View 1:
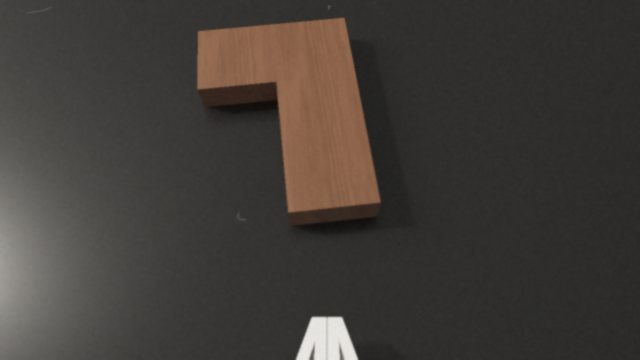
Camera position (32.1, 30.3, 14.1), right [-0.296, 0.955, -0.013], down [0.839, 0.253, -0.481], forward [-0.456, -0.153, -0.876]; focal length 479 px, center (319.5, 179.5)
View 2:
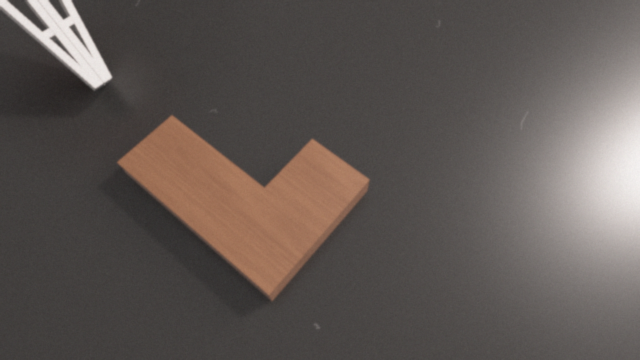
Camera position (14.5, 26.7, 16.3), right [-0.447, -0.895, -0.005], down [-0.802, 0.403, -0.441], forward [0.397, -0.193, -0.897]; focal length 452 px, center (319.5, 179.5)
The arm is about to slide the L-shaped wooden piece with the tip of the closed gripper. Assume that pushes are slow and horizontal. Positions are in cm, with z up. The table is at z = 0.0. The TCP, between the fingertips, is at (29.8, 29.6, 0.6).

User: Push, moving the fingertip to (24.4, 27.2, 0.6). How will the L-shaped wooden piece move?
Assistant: It slides along with almost no turn.
